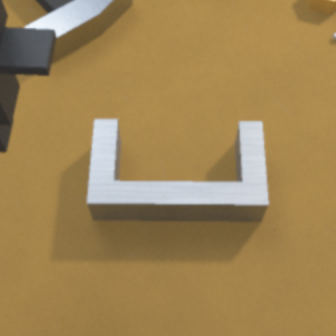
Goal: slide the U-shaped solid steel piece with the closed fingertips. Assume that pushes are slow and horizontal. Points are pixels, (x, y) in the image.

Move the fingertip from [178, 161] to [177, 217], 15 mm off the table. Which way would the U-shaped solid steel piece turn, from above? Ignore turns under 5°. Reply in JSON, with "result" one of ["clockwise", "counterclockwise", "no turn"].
{"result": "no turn"}
